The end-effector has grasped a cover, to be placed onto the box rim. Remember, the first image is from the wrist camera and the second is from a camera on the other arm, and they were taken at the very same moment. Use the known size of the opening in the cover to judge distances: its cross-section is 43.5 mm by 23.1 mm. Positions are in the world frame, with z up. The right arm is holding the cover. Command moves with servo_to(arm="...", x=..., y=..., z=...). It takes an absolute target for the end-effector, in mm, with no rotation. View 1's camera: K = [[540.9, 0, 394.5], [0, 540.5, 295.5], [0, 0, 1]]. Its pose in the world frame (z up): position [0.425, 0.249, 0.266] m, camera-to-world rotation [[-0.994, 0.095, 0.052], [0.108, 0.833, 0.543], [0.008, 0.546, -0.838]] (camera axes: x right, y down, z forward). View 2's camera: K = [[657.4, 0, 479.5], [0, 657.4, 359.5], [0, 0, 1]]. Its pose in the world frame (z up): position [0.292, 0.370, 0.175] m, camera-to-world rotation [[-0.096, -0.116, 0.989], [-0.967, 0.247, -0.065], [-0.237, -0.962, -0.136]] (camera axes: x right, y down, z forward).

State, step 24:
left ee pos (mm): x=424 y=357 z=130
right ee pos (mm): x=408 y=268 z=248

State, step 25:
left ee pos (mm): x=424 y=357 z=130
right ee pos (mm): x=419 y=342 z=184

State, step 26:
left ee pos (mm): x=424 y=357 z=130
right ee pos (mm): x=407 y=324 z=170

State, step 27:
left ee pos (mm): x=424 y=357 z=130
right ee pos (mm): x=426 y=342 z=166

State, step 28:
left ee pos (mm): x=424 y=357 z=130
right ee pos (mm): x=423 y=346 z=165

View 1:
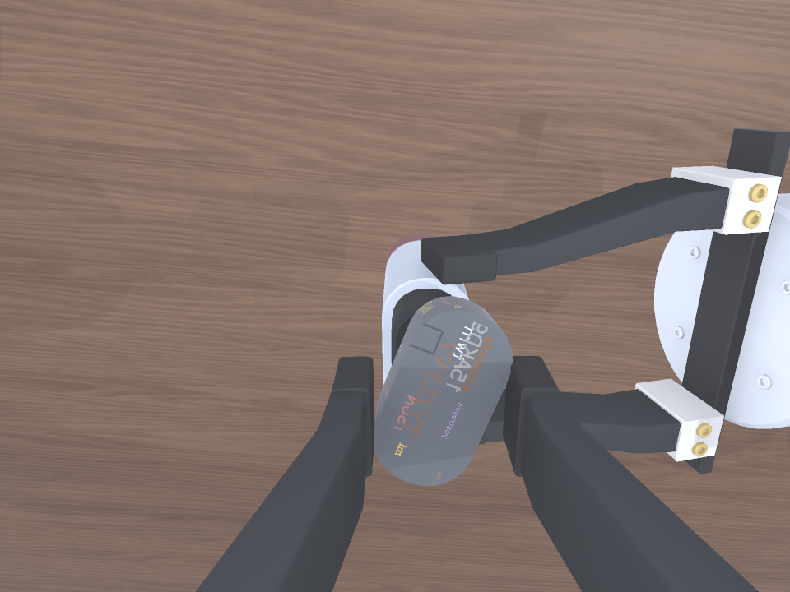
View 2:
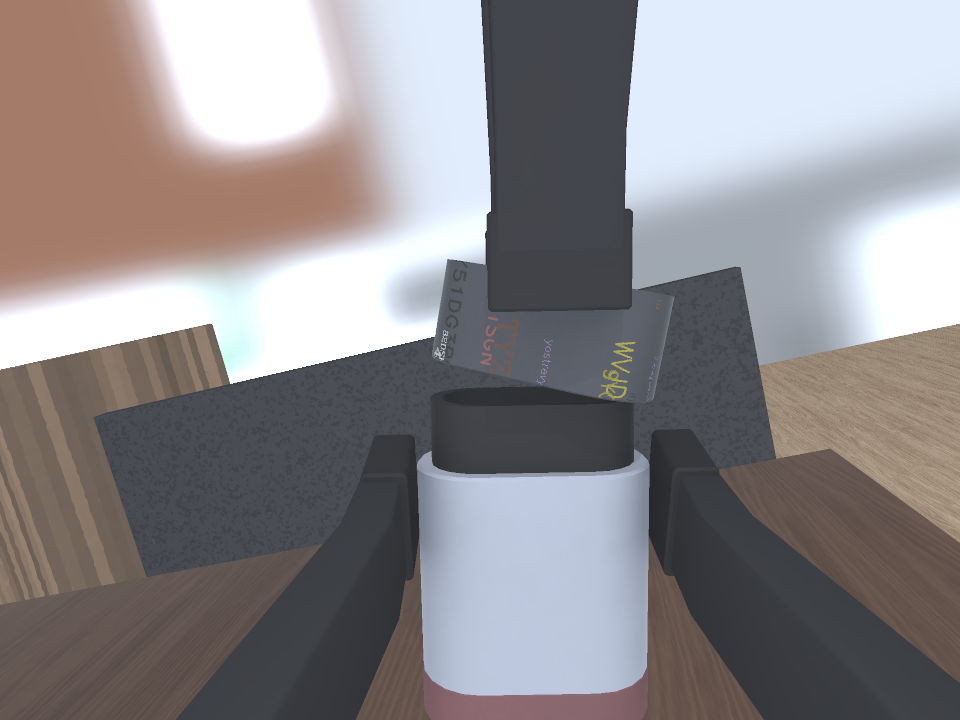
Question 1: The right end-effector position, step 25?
x=419 y=342 z=184
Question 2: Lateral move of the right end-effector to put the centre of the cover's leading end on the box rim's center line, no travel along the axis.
servo_to(arm="right", x=425, y=347, z=165)
